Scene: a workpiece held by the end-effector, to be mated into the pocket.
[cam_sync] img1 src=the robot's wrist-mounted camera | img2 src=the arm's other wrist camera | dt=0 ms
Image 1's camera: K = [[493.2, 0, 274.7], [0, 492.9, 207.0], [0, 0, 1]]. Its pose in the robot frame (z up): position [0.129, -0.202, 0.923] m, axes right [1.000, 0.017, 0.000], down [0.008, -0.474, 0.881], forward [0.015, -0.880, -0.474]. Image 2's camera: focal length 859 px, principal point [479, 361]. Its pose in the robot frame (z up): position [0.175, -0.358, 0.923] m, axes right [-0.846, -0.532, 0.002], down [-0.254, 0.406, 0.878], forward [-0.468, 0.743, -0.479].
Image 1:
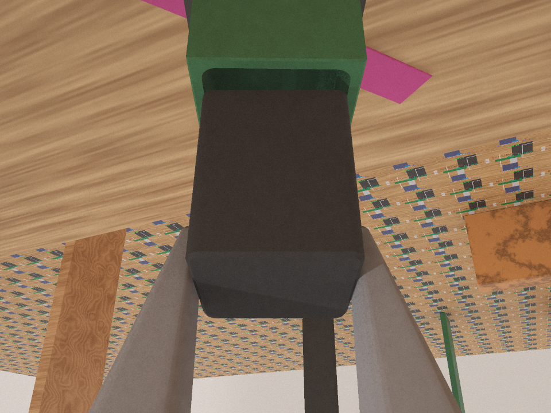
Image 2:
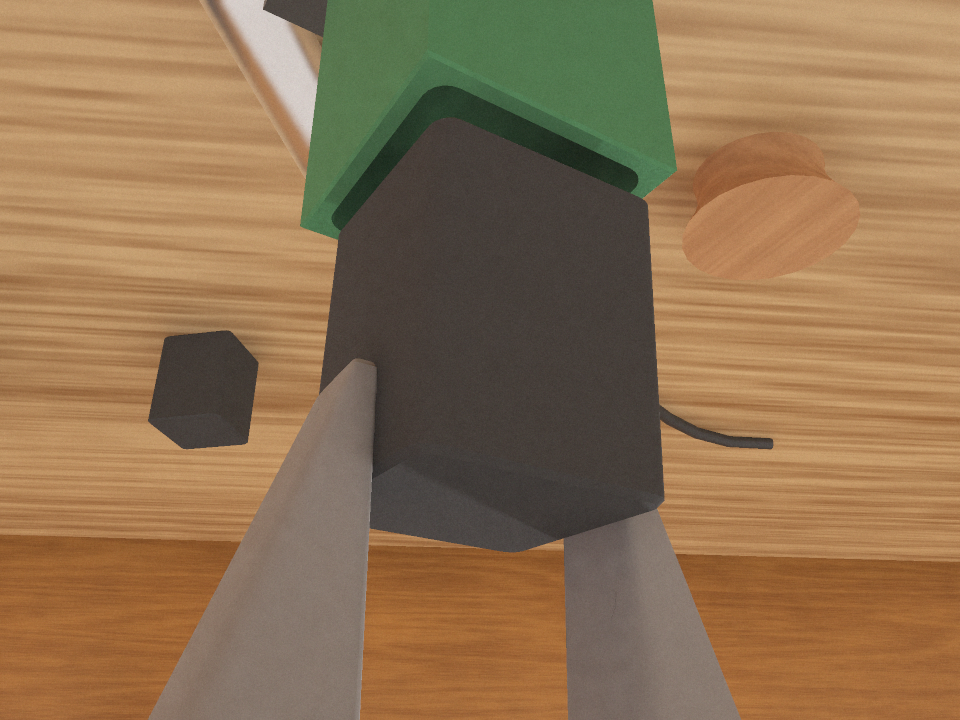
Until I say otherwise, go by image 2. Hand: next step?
Tilt the workpiece's rear end 2 degrees right and 3 degrees to the near side, pivoting on its leading end. Shift the workpiece 1 mm left and 1 mm to the far side. Then push it straight in.
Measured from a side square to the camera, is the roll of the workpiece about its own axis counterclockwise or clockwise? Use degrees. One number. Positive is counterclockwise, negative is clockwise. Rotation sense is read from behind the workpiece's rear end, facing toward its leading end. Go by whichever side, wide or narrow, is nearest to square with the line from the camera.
-30
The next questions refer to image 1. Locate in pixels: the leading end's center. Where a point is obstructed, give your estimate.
[275, 135]
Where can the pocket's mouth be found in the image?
[275, 117]
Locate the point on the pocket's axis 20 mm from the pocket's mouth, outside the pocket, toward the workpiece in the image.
[275, 197]
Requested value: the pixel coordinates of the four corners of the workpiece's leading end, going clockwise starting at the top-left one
[205, 90], [344, 89], [331, 172], [218, 172]
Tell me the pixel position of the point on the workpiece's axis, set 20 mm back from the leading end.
[275, 214]
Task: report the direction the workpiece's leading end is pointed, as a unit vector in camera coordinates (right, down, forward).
[0.00, -0.84, 0.54]
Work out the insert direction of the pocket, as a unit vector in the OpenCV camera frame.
[0.00, -0.88, 0.47]
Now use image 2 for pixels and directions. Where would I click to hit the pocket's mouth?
[480, 202]
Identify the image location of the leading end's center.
[487, 218]
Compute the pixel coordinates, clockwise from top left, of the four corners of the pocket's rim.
[436, 77], [649, 177], [511, 291], [323, 225]
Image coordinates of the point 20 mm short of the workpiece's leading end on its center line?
[482, 369]
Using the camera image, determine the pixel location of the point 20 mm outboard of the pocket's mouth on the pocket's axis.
[480, 341]
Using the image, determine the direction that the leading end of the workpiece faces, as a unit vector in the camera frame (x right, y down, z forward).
[0.04, -0.90, 0.42]
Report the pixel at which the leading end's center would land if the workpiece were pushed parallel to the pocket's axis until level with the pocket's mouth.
[487, 194]
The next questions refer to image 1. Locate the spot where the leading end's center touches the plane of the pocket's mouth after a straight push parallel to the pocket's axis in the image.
[275, 122]
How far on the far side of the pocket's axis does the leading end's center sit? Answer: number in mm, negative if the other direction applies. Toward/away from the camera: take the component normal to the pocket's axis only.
2
